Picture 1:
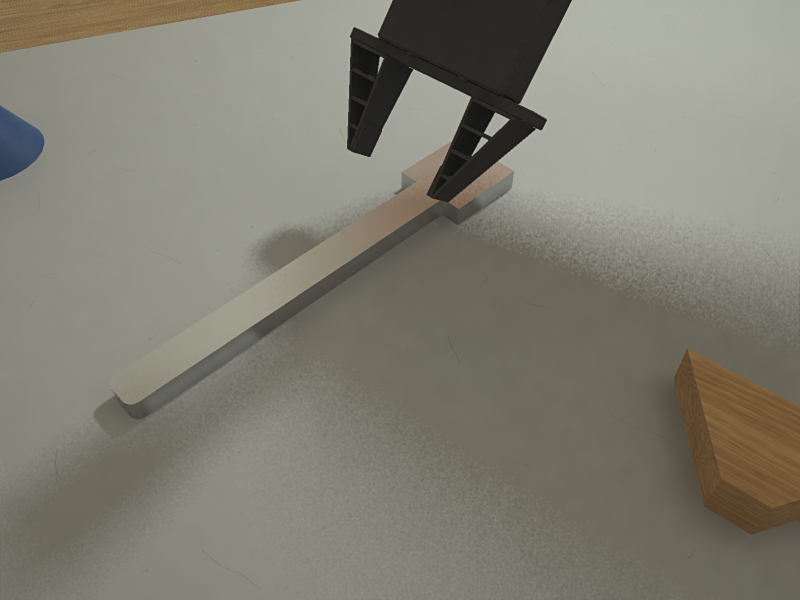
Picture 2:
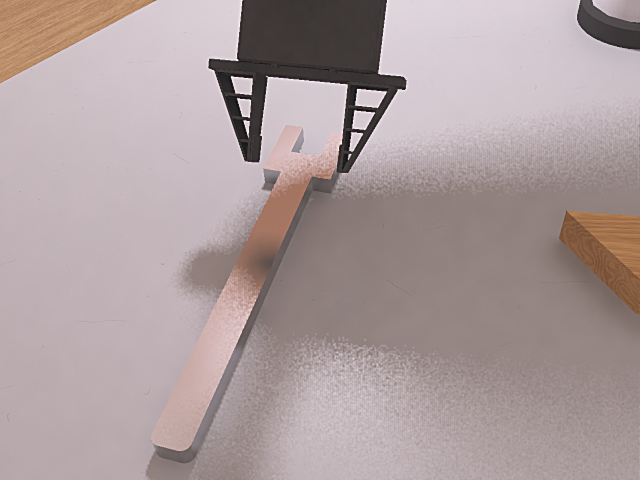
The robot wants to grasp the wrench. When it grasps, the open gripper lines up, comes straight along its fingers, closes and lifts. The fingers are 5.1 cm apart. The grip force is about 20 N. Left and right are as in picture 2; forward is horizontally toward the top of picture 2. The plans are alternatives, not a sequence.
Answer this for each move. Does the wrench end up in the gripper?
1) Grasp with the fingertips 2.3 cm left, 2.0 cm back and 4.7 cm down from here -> Yes.
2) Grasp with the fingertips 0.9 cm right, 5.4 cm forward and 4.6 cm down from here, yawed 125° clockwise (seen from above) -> No.
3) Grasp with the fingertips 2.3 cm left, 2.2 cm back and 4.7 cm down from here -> Yes.
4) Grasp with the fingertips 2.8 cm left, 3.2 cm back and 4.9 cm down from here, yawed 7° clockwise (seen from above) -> Yes.
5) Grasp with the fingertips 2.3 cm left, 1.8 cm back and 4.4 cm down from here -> Yes.
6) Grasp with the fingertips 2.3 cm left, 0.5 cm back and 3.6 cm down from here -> No.
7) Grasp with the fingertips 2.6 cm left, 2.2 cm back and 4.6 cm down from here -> Yes.
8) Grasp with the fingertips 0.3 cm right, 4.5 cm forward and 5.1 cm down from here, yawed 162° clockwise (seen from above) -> No.
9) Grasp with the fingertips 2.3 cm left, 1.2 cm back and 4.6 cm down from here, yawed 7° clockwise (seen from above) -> Yes.
